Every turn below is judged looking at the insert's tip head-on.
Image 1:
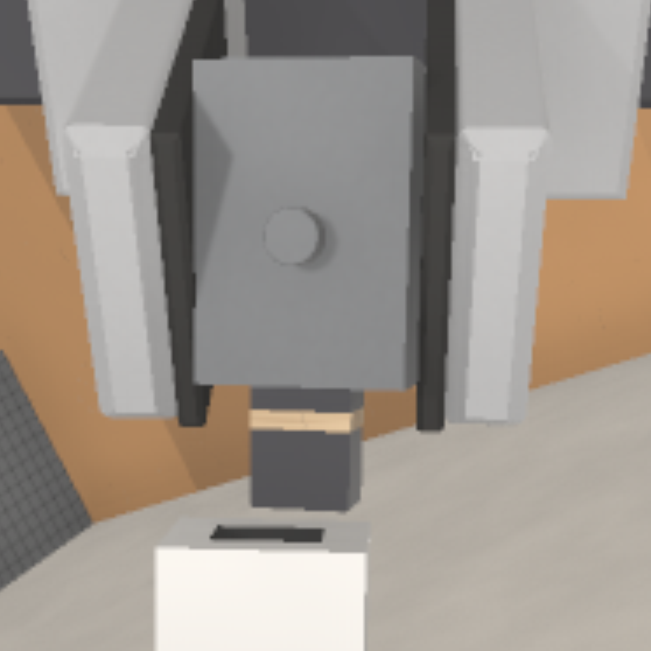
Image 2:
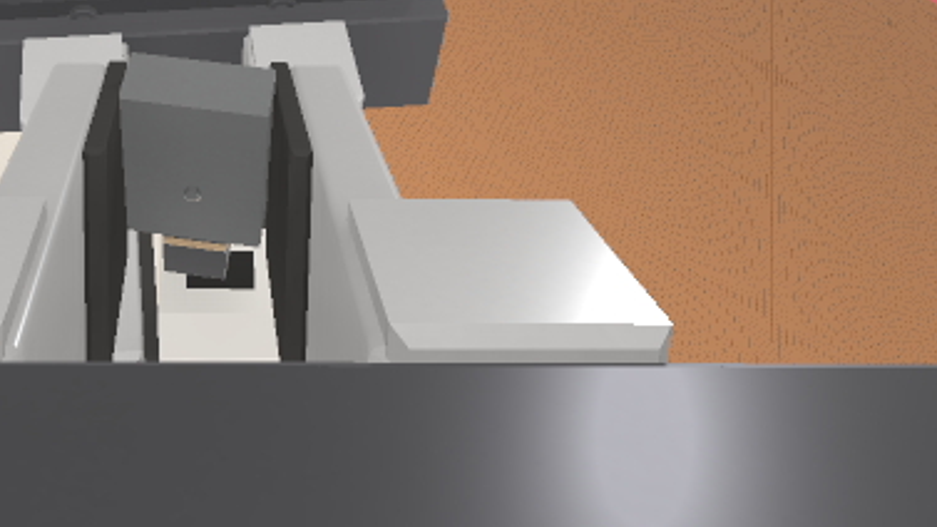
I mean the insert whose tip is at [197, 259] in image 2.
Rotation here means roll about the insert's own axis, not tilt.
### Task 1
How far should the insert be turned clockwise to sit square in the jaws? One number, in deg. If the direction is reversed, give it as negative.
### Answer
9
